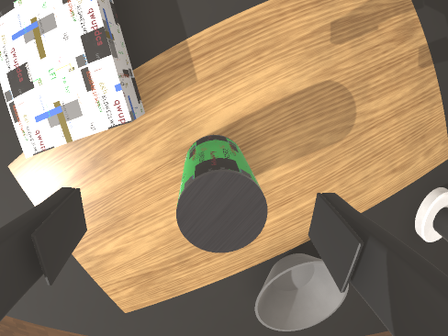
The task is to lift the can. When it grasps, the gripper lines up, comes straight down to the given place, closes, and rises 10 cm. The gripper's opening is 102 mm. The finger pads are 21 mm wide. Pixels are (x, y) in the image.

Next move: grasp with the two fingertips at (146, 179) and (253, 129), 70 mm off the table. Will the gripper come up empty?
Yes.
